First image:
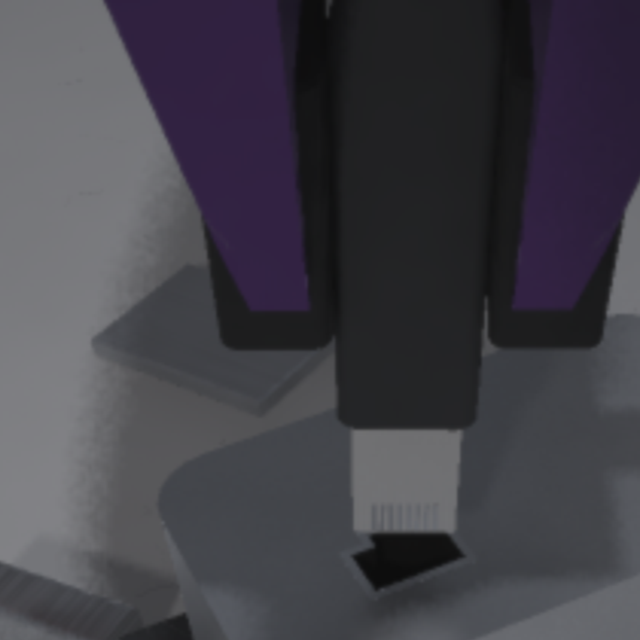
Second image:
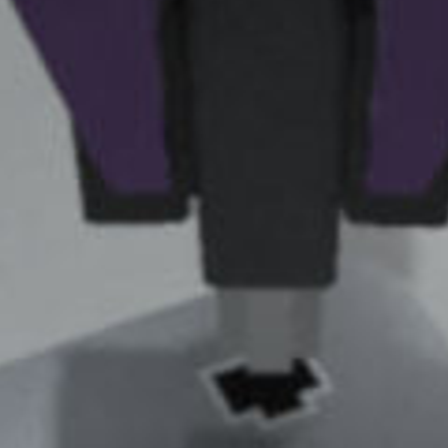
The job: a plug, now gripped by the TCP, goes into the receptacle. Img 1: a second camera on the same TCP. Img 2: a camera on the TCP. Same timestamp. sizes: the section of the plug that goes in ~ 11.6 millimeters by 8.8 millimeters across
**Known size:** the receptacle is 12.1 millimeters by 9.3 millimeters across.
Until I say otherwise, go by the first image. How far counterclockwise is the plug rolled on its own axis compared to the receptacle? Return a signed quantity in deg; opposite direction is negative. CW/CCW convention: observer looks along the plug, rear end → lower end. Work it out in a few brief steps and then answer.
Across its lower end, its midline runs from (354, 513) to (454, 515)
Matched to the receptacle, that would run from (359, 528) to (448, 500)
So it's rolled about 27° clockwise
So: -27
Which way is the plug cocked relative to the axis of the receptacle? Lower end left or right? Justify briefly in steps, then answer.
Lower end at (404, 514)
50 mm back along its center line: (416, 5)
If it were straight, that would be at (377, 12)
The difference has a component of 39.0 px right
At about 12.47 px/mm, that's 39.0 / 12.47 = 3.1 mm
Its rear end leans asin(3.1 / 50) = 4° that way, so its lower end points left
So: left
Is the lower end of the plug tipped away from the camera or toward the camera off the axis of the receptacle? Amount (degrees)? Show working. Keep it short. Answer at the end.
If it were straight, the plug would be seen about 50° from end-on
It's seen about 52° from end-on
Its rear end leans 52 - 50 = 2° away from the camera, so its lower end points toward the camera
So: toward, 2 deg
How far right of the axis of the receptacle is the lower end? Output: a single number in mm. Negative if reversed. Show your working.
Lower end at (404, 514), receptacle at (408, 556)
Gap along the axis ≈ 7.2 mm
Pushed straight in, it lands at (406, 562)
Its miss has a component of 1.5 px left
Scale that way ≈ 8.22 px/mm
Offset = 1.5 / 8.22 = 0.2 mm
So: -0.2
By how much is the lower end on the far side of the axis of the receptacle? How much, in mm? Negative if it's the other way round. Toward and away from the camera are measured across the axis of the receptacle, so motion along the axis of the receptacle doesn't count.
-1.0
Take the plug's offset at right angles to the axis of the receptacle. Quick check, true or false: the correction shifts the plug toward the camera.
False
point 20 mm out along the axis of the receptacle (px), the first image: (400, 412)
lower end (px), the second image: (270, 337)
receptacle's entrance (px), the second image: (266, 380)
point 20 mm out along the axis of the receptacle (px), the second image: (275, 270)
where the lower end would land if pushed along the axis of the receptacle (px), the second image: (267, 374)
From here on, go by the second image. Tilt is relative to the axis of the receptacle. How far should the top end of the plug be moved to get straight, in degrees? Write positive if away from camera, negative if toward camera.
+2°
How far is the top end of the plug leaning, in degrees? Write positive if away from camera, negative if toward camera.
-2°
